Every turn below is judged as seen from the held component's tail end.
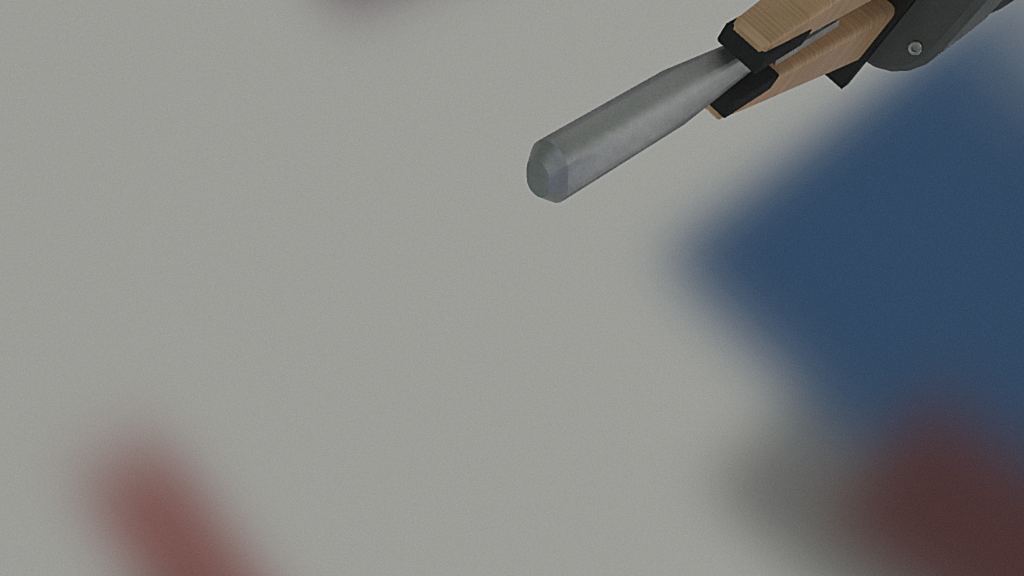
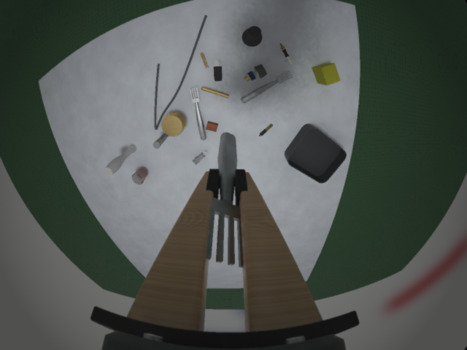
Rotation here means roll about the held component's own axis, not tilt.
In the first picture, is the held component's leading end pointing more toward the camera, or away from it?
Toward
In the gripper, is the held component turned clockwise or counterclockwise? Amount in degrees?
Clockwise, 24 deg
